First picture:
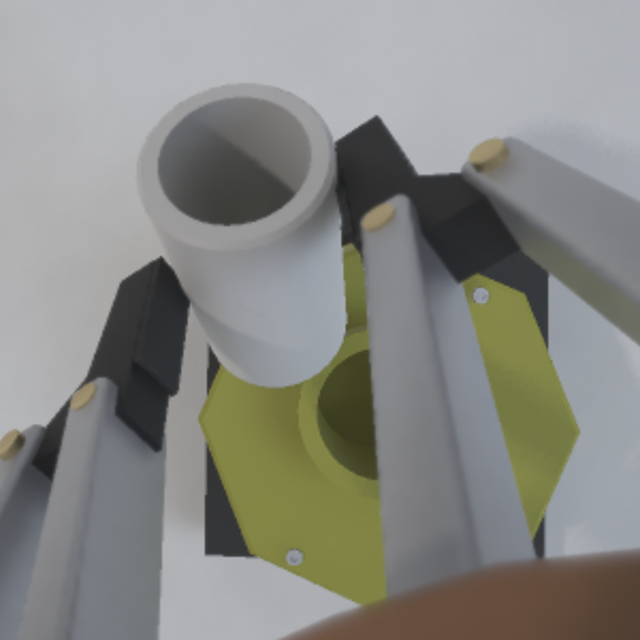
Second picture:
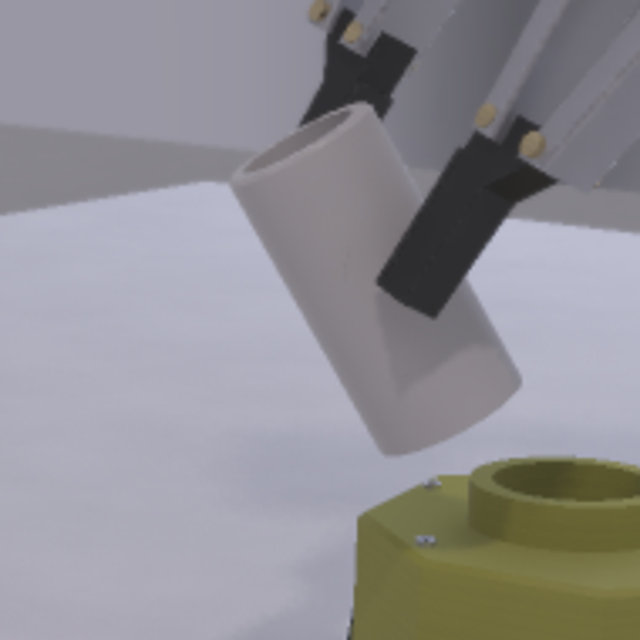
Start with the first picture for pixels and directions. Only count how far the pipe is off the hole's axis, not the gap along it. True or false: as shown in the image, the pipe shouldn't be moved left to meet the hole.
True
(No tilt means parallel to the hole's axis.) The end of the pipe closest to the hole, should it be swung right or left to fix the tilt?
It should be swung left.
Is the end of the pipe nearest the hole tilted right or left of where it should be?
right
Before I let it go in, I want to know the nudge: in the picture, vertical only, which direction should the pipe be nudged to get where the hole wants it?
Down
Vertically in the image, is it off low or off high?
High
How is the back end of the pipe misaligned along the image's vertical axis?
Tilted up
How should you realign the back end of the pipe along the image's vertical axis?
Tilt it down
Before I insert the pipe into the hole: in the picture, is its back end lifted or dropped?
Lifted
